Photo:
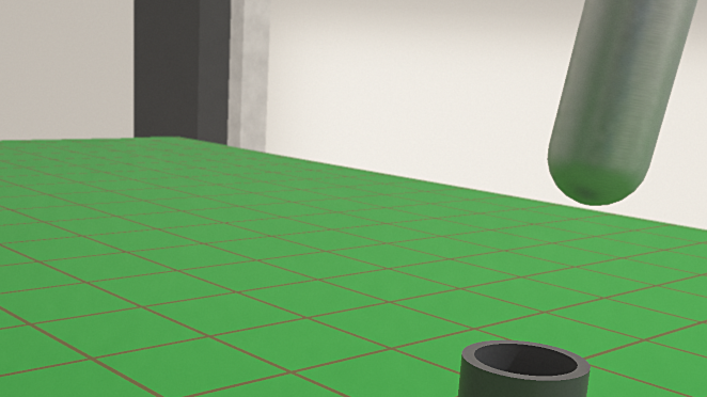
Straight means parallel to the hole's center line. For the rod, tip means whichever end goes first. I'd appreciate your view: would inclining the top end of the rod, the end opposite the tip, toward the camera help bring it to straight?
No
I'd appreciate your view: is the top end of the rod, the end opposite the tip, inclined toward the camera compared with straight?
Yes
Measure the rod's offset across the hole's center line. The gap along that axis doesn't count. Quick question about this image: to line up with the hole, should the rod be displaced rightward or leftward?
It should be displaced leftward.
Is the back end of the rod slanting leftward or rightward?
It slants rightward.
